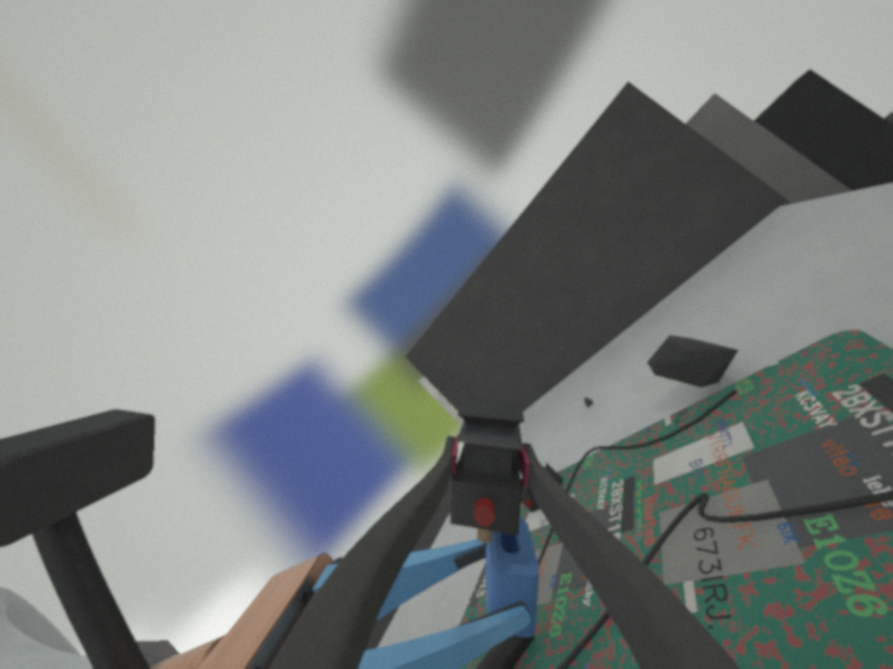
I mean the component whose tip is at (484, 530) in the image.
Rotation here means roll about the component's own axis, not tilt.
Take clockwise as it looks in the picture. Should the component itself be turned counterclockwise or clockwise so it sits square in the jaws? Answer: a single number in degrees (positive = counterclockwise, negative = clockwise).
5
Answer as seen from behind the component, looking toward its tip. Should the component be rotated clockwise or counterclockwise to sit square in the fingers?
Counterclockwise
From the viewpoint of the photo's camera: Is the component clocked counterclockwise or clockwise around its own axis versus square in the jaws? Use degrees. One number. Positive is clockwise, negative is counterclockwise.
5
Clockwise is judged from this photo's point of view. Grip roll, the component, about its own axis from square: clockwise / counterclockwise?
Clockwise
